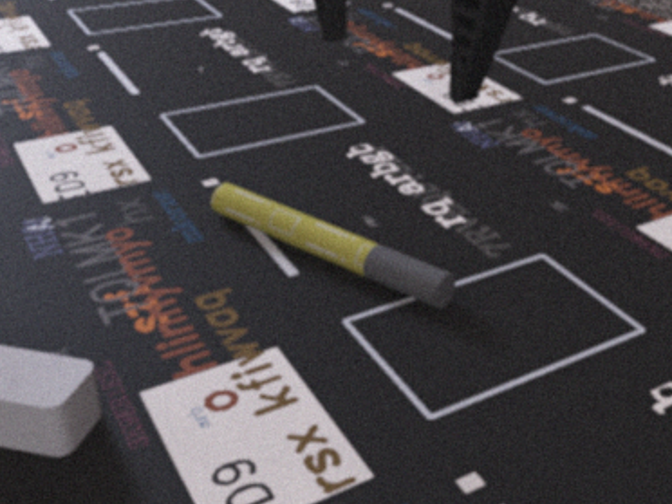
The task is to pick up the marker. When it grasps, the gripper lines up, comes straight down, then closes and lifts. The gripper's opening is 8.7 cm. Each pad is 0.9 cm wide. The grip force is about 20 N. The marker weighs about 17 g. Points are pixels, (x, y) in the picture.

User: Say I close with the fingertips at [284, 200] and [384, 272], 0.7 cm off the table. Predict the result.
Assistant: A finger hits the marker on the way in.
